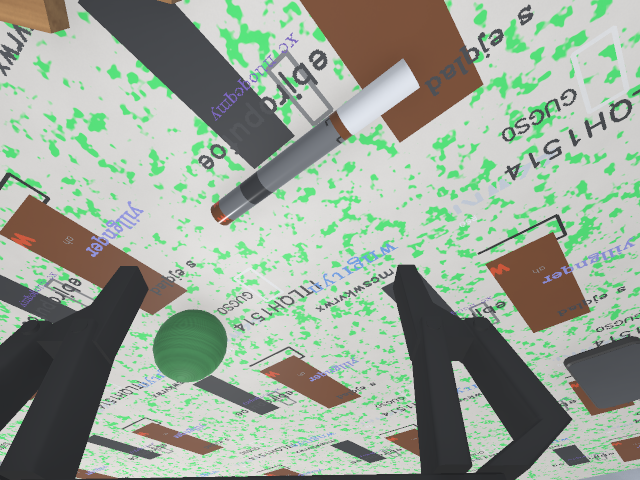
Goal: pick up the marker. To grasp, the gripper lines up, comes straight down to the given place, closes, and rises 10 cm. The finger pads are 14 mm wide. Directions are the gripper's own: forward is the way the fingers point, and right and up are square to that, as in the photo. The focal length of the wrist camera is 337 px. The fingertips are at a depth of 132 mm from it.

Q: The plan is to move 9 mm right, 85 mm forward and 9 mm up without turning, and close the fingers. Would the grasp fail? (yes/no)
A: yes

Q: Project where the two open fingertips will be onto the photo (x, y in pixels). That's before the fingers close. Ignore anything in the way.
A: (212, 155) and (386, 156)

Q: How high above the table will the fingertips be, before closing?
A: 12 mm
